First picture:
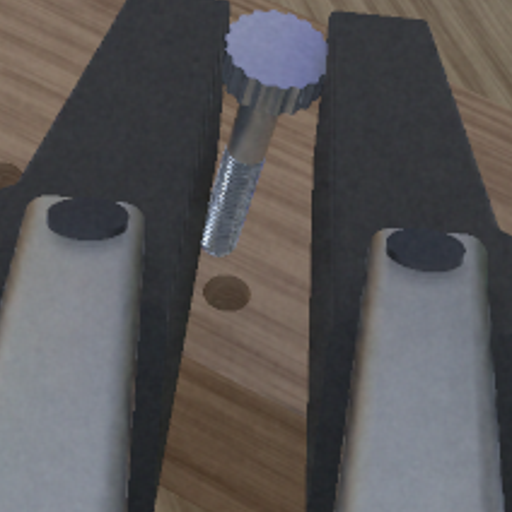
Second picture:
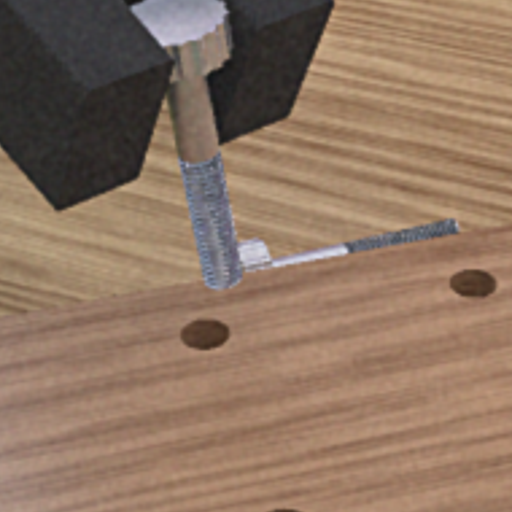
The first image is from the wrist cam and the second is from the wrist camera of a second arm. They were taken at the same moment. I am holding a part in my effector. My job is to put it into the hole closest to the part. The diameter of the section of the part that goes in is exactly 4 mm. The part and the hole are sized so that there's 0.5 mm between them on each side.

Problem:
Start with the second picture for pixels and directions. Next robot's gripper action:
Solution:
Swing the part's top 7° to the right, pivoting on its tip. Shift the part 2.1 mm to the left. Then push it straight in.
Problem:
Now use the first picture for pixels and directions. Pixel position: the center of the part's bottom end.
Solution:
(216,241)
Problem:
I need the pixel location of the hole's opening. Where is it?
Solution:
(227,293)
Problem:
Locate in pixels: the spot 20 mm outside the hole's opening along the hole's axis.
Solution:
(249,158)
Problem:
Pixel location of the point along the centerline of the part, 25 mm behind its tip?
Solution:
(269,76)
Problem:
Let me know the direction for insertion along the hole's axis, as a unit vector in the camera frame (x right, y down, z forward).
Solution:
[-0.17, 0.73, 0.67]
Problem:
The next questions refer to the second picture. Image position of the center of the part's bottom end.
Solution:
(223,278)
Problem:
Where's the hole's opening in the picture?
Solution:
(205,334)
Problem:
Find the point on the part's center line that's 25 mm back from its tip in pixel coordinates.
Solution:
(179,54)
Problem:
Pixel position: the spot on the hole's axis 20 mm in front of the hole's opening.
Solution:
(196,164)
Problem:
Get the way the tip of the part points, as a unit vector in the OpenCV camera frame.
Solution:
[0.12, 0.77, 0.63]
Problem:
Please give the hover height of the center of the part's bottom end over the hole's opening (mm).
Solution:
6.5 mm
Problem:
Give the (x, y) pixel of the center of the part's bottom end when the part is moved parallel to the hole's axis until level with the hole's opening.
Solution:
(225,331)
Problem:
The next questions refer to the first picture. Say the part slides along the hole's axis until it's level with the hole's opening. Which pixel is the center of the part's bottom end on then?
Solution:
(210,283)
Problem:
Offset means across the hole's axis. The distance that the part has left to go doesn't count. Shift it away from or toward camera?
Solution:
Toward
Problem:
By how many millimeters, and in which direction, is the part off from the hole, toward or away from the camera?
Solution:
1.0 mm away from the camera
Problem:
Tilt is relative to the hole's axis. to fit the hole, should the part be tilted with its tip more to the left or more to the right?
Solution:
right
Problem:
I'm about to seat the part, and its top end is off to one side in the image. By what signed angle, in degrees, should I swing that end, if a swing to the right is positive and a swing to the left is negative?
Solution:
-6°
